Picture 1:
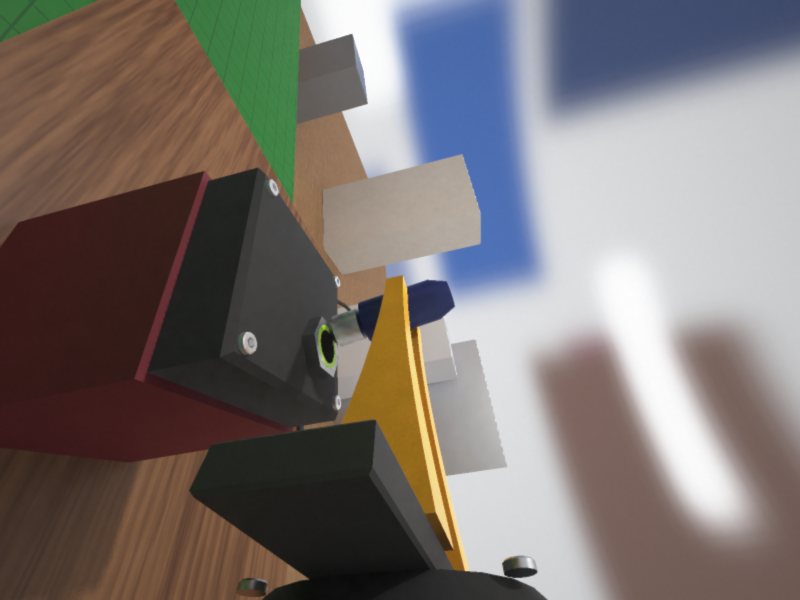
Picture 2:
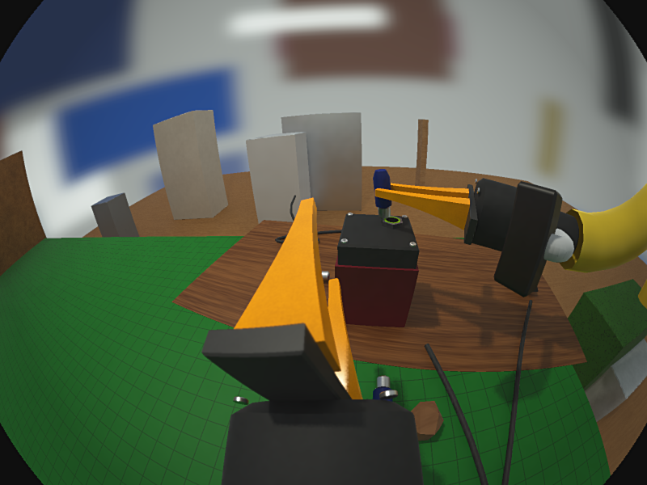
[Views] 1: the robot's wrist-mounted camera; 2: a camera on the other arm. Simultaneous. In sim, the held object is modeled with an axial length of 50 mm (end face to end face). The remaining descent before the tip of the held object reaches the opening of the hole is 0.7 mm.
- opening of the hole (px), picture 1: [327, 346]
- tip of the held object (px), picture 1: [333, 332]
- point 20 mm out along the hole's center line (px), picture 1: [377, 336]
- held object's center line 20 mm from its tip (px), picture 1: [379, 317]
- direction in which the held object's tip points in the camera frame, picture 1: [-0.95, 0.32, 0.06]
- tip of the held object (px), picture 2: [384, 217]
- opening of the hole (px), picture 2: [392, 219]
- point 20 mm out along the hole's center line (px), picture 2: [393, 201]
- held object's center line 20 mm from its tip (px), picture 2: [383, 199]
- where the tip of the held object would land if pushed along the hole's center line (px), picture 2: [384, 217]
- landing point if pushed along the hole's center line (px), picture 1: [331, 333]
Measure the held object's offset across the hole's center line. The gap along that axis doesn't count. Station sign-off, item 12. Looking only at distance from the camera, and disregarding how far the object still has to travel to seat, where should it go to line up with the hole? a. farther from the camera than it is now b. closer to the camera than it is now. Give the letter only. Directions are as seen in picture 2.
b
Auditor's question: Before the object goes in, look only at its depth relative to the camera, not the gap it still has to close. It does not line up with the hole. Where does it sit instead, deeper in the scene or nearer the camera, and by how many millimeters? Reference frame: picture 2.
Deeper in the scene, 3 mm
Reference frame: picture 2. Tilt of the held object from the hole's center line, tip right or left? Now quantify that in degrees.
7° right
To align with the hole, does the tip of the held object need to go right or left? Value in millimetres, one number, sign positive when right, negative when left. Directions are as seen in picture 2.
+8
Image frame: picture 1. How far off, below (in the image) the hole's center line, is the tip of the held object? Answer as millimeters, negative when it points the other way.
-5
